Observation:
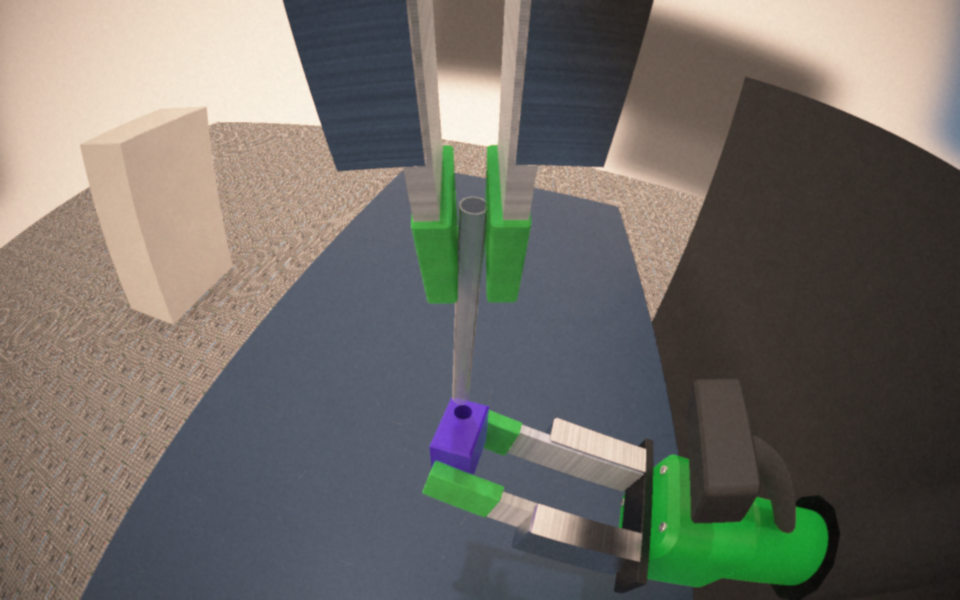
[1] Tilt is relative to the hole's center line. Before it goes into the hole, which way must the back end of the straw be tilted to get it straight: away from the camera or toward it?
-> The back end must be tilted 14° away from the camera.
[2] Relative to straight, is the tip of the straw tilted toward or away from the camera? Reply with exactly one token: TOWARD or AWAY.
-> AWAY
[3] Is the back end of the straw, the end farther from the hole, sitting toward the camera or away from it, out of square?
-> Toward the camera
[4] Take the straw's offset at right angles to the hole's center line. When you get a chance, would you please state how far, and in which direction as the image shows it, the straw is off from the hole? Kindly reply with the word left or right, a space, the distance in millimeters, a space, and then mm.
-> left 1 mm
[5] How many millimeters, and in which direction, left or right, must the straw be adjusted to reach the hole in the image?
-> 1 mm, right
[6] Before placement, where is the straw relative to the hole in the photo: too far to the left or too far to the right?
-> It's too far to the left.
